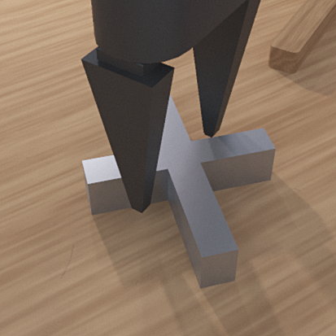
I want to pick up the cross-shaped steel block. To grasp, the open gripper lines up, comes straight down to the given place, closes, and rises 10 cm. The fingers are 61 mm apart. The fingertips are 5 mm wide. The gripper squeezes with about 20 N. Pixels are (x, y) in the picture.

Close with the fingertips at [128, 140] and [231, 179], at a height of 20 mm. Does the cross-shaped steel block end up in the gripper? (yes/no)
yes
